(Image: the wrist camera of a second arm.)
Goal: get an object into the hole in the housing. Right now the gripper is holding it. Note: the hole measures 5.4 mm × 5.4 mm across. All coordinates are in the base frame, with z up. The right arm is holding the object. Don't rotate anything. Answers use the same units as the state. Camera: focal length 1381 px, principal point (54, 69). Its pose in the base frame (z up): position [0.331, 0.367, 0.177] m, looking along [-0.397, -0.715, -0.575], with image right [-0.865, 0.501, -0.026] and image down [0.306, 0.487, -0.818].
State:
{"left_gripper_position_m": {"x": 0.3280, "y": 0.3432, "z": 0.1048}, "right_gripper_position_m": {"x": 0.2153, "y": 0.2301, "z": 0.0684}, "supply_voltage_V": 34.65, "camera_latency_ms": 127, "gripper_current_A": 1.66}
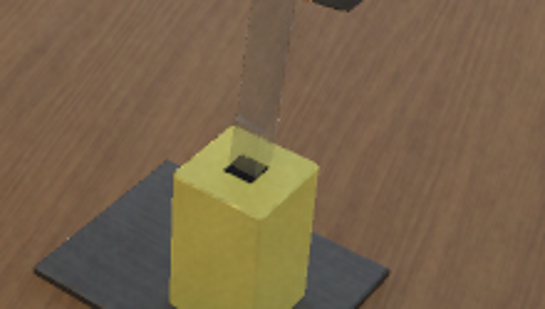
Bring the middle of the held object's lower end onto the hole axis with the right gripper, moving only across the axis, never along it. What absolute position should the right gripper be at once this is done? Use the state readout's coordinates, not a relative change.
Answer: {"x": 0.2165, "y": 0.2306, "z": 0.0684}
